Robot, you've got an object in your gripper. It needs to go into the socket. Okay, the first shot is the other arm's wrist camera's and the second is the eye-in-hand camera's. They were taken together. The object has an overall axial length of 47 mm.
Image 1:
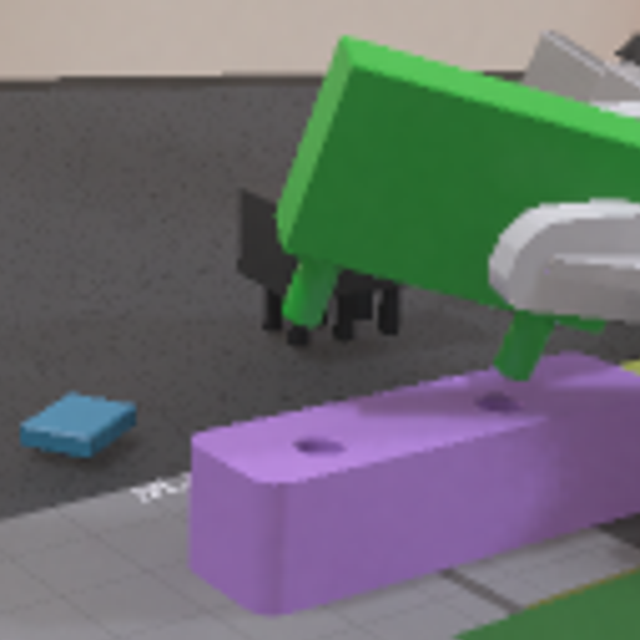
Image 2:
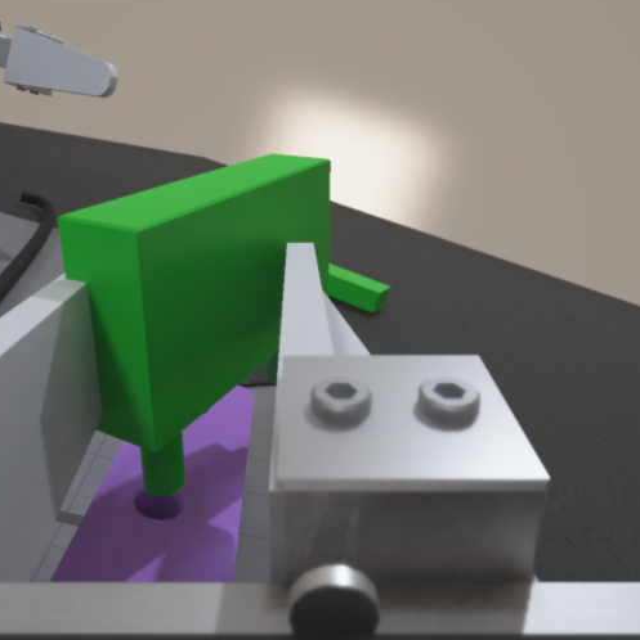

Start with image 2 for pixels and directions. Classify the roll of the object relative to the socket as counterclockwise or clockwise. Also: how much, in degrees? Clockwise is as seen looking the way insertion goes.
28.3° clockwise
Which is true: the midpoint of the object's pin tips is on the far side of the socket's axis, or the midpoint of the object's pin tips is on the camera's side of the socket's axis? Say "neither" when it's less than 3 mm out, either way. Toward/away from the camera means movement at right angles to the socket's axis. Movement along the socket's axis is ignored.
camera's side
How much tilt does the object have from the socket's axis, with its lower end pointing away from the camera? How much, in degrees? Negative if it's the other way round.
8.8
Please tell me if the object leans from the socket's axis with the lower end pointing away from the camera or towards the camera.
away
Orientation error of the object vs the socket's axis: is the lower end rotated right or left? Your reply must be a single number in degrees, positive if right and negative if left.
17.1
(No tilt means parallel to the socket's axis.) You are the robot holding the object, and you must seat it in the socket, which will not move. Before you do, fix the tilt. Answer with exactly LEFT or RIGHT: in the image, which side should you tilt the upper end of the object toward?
RIGHT
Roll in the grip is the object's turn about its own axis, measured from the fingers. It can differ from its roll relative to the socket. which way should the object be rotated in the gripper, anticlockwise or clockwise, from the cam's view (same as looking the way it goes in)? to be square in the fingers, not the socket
anticlockwise
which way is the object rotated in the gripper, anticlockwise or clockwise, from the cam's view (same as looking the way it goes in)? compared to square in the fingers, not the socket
clockwise
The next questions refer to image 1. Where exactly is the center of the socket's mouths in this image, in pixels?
[413, 423]
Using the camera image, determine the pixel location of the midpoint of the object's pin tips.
[406, 345]
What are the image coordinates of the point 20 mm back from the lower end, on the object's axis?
[449, 243]
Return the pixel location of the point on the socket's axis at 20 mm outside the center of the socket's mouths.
[420, 307]
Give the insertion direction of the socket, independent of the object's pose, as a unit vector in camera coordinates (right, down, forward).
[-0.01, 0.95, 0.30]
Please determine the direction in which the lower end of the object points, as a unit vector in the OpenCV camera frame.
[-0.29, 0.84, 0.45]
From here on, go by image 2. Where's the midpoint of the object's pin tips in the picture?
[231, 423]
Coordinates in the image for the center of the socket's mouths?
[177, 445]
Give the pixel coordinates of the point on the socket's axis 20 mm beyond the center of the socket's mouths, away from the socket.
[204, 354]
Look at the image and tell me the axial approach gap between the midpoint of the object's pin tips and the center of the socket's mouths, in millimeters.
10.2
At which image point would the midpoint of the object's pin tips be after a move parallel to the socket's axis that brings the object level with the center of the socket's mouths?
[216, 470]
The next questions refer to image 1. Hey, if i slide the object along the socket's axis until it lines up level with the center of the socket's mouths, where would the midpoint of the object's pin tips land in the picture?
[403, 402]
